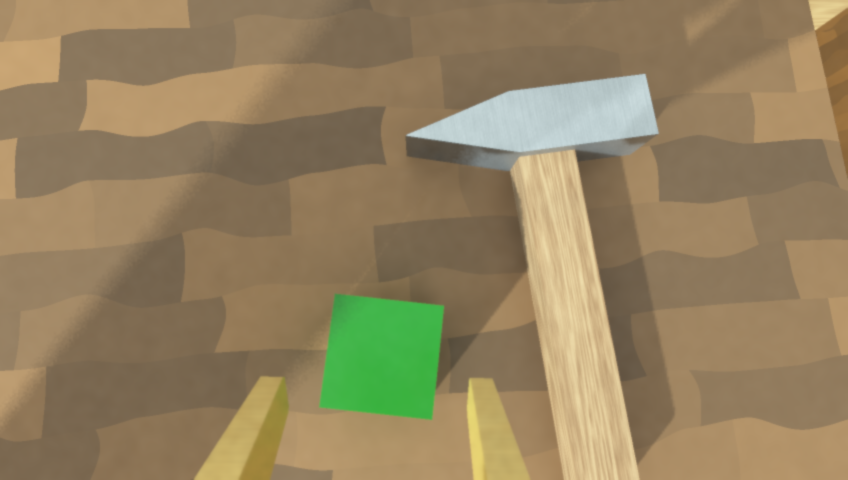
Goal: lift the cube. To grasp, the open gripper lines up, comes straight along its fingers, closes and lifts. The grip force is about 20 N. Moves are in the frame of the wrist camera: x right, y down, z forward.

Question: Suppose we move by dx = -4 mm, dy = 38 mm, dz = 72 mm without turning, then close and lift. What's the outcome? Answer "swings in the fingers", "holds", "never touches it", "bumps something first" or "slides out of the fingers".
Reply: never touches it
